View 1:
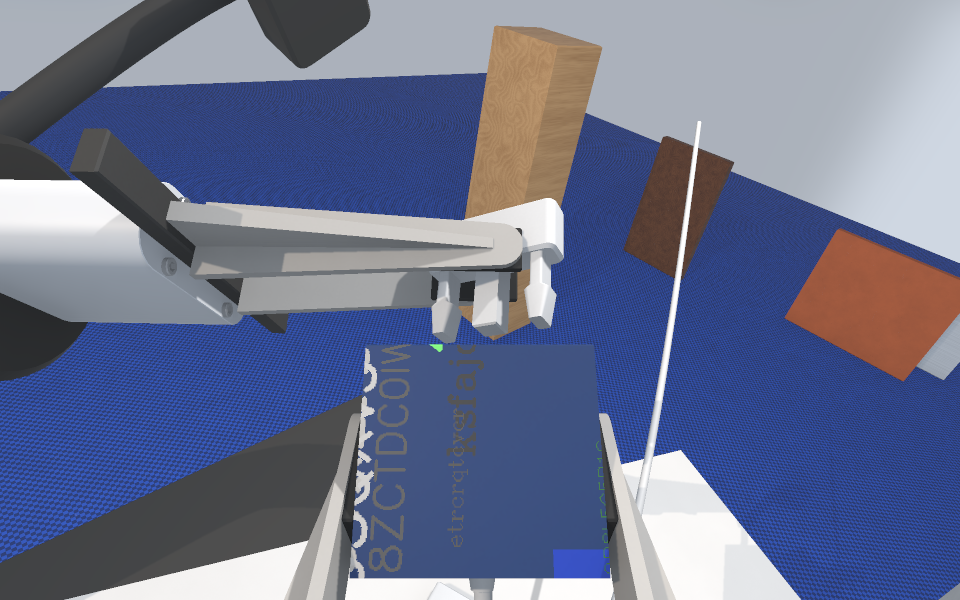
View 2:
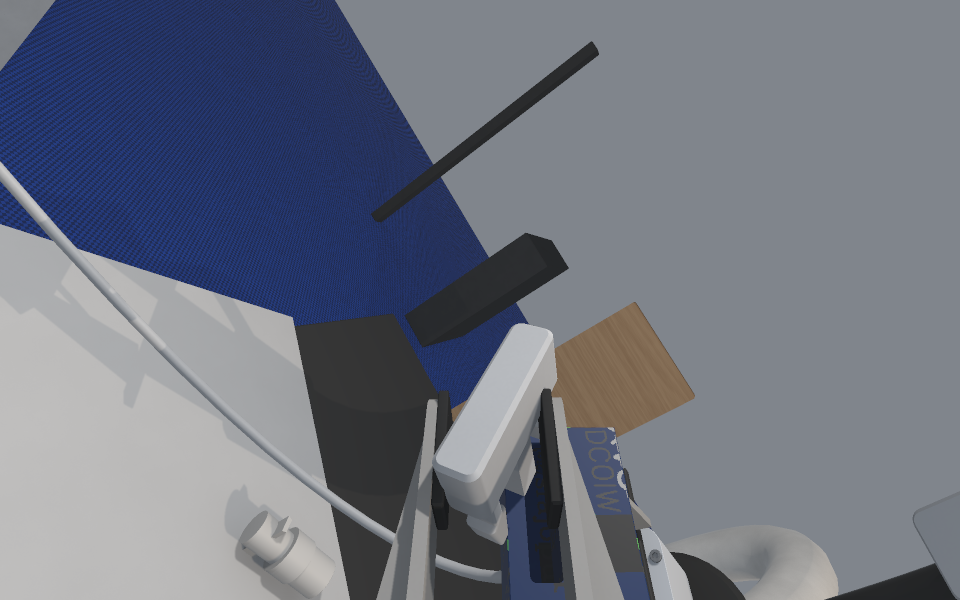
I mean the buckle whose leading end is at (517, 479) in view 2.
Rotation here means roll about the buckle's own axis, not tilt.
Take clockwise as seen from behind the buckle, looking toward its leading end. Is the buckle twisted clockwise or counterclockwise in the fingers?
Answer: clockwise
